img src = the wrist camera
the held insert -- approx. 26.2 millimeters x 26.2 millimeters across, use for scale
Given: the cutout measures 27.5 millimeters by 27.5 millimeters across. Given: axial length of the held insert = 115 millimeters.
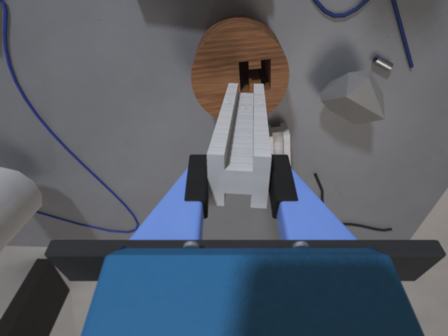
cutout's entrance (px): (255, 76)
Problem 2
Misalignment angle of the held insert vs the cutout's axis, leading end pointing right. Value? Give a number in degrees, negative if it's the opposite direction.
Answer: 3
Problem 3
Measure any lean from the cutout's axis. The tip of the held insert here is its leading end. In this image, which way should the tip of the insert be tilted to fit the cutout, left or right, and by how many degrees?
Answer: Left, 3 degrees
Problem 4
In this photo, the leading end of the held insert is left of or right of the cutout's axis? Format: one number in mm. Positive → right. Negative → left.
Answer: -10.8
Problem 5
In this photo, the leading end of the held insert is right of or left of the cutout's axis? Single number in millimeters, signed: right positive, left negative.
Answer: -10.8
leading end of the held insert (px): (245, 100)
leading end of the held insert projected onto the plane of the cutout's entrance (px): (243, 80)
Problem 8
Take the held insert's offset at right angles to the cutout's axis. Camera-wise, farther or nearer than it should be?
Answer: Farther
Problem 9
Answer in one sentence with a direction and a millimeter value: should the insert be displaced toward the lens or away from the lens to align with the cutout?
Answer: It should be displaced 1.6 mm toward the lens.
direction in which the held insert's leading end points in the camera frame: [0.09, -0.51, 0.85]
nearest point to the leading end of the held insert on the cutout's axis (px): (258, 96)
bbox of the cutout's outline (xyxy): [238, 59, 270, 91]
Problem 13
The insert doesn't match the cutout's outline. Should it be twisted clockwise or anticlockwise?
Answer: anticlockwise
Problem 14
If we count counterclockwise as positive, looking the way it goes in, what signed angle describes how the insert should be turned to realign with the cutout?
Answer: 5°
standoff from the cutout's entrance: 40.6 mm
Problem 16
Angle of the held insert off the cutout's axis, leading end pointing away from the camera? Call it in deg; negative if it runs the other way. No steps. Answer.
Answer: 9
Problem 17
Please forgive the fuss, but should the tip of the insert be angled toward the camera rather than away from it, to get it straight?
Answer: Yes
